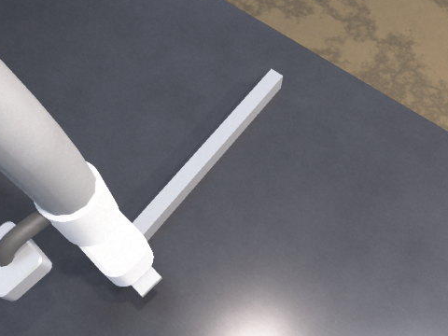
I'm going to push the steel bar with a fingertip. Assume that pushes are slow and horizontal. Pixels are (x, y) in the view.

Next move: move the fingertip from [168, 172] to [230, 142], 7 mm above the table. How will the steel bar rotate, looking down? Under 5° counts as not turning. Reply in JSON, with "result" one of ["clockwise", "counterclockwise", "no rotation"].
{"result": "no rotation"}

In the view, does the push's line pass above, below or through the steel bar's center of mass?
Through it

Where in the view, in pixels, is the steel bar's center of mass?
[212, 150]

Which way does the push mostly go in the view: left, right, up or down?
right
